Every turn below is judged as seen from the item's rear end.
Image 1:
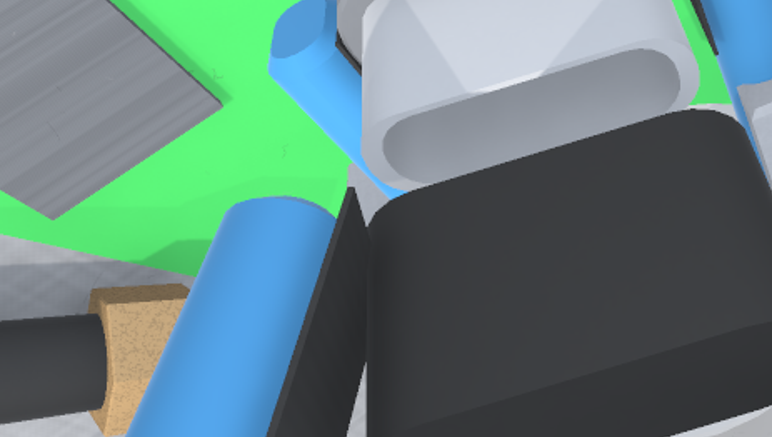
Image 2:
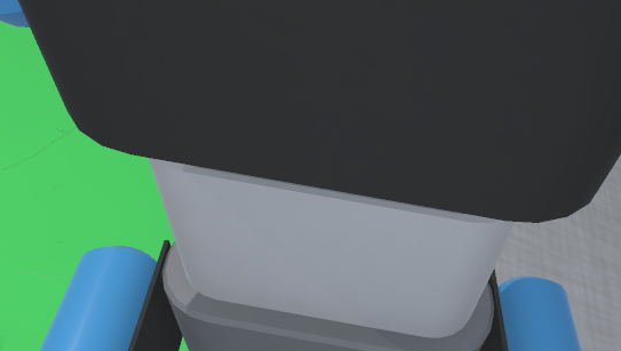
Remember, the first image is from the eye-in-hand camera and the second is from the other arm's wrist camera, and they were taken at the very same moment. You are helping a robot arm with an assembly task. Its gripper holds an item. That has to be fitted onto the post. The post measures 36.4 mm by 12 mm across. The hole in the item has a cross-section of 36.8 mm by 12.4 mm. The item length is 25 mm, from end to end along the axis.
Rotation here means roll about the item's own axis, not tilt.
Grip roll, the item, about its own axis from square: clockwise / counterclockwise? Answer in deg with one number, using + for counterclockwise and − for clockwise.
+17
